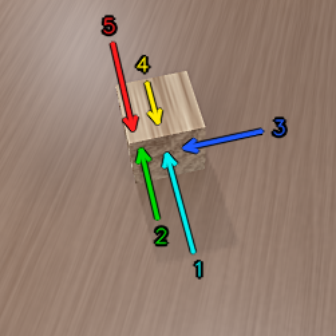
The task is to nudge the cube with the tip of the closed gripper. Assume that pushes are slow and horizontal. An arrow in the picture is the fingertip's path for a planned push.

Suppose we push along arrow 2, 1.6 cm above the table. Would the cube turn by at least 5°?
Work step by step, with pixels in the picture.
The push goes from [157, 218] to [141, 150].
In the picture, it goes mostly up.
The center of mass is at [161, 127].
The push's line passes left of the center of mass.
Pushing up, left of the center of mass, turns it clockwise.
Answer: Yes.
